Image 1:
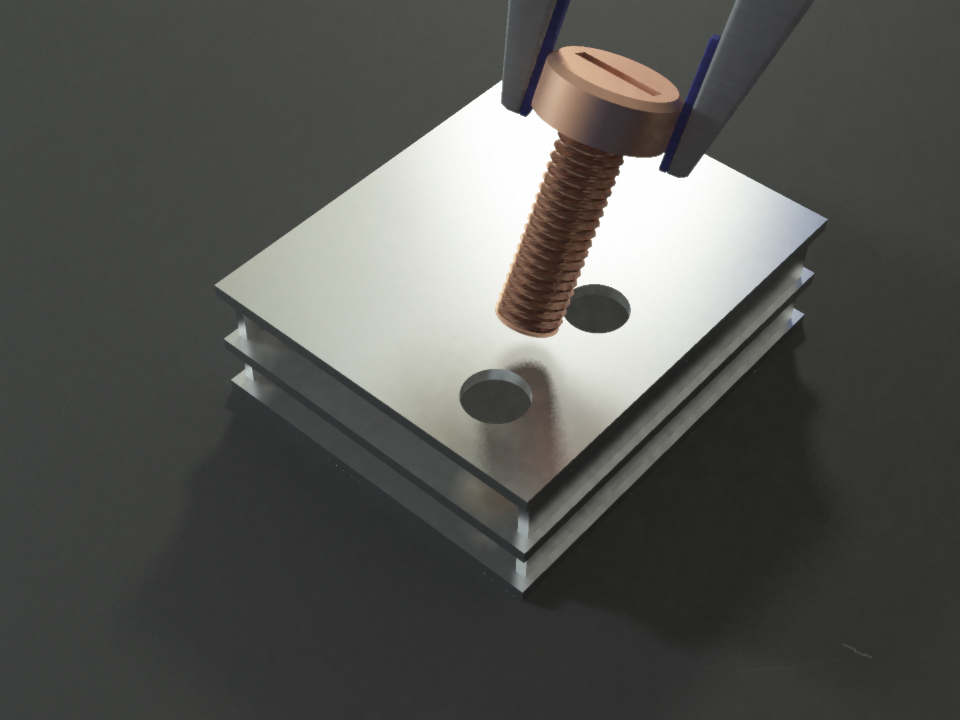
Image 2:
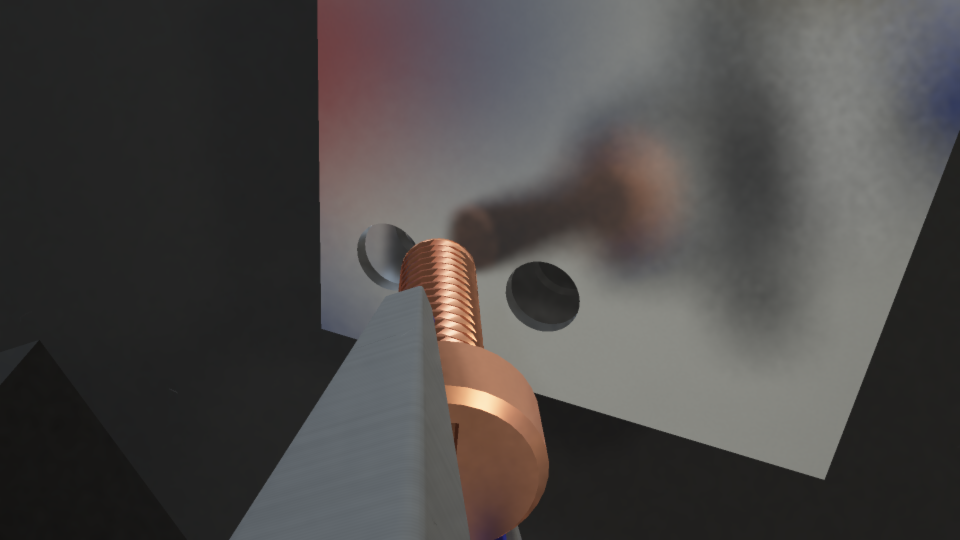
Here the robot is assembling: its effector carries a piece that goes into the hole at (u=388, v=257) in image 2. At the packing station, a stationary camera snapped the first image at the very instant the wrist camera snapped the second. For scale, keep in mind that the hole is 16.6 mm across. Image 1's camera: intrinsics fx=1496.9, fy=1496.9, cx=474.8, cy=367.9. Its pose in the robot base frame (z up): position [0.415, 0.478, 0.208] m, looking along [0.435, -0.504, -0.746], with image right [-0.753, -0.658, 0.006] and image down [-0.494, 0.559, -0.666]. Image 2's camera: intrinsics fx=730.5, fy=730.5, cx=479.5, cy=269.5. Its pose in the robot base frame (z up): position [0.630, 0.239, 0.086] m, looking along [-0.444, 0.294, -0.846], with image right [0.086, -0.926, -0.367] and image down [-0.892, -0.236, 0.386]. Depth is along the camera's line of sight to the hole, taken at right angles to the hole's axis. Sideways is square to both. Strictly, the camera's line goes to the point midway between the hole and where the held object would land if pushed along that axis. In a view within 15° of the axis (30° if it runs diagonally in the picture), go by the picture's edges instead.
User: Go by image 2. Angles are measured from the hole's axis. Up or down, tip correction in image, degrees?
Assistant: Down 19°
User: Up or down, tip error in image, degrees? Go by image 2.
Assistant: Up 19°
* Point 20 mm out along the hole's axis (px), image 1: (497, 335)
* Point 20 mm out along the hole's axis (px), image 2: (342, 293)
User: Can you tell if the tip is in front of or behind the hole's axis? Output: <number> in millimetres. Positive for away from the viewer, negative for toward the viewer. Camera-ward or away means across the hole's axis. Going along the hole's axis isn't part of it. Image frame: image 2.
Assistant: -14.1
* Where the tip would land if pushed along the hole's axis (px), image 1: (525, 346)
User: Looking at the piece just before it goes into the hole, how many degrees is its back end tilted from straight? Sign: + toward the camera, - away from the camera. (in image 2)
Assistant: +16°
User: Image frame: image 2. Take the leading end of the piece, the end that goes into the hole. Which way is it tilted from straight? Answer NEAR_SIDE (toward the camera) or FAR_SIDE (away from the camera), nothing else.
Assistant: FAR_SIDE
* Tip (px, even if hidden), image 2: (438, 270)
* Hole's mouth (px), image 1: (495, 396)
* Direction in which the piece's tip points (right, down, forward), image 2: [-0.05, -0.47, 0.88]
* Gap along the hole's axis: 8.7 mm
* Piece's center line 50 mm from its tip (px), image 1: (599, 123)
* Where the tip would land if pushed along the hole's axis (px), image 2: (454, 254)
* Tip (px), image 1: (526, 320)
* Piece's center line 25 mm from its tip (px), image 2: (438, 335)
